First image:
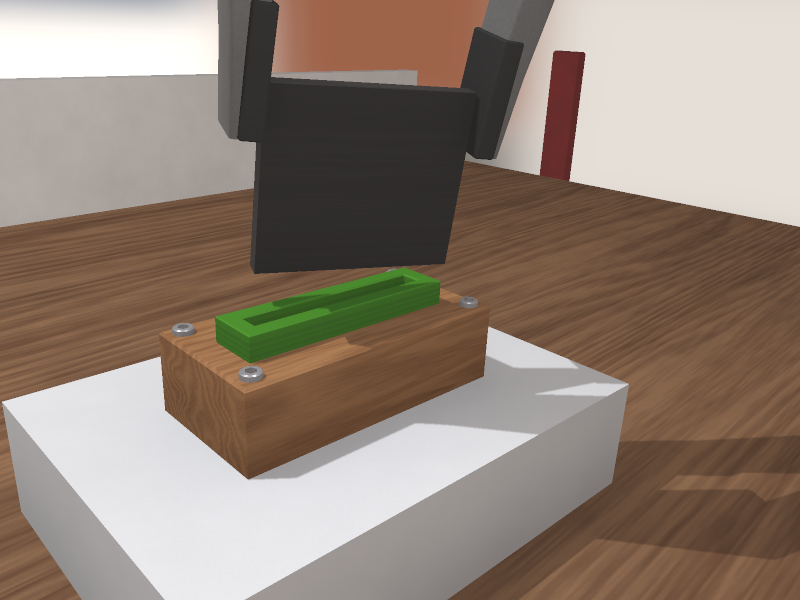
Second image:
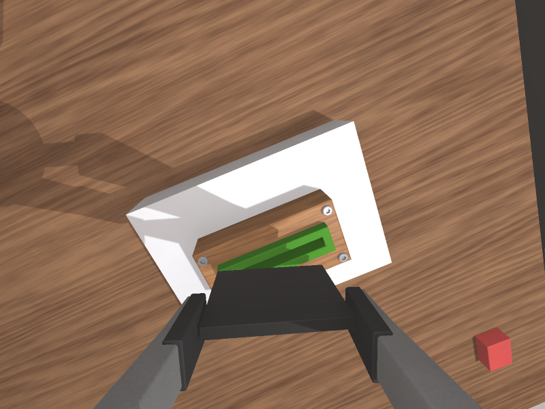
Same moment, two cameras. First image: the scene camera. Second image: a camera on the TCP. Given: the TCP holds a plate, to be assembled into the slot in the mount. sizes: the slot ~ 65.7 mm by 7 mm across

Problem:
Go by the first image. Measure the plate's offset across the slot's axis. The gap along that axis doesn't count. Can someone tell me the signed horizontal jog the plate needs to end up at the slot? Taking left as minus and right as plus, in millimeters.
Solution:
-4.6 mm
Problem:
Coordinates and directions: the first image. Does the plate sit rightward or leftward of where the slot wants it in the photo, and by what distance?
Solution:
Rightward, 4.6 mm
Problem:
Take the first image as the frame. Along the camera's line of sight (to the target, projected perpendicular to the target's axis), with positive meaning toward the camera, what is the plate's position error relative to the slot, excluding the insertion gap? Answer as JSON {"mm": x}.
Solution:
{"mm": -3.5}
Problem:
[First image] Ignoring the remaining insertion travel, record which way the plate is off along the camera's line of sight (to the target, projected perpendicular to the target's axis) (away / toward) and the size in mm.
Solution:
Away, 3.5 mm
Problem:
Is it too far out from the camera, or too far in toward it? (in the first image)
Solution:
Too far out from the camera, 3.5 mm.
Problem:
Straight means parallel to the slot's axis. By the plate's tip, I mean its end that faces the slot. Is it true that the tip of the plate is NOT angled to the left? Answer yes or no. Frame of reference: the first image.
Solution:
no
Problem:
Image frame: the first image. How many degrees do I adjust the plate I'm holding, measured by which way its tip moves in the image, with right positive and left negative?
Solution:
5°
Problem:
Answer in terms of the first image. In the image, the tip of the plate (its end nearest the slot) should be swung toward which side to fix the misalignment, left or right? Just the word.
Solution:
right
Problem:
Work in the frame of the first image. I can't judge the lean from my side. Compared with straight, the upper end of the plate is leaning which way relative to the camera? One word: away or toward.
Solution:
toward
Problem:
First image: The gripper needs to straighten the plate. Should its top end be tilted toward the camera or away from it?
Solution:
away
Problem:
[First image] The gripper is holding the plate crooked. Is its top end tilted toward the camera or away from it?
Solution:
toward
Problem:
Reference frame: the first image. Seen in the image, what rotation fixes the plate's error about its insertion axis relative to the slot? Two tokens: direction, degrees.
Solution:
anticlockwise 20
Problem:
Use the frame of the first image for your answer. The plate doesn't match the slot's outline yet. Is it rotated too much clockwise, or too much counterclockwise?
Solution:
It's rotated too much clockwise.
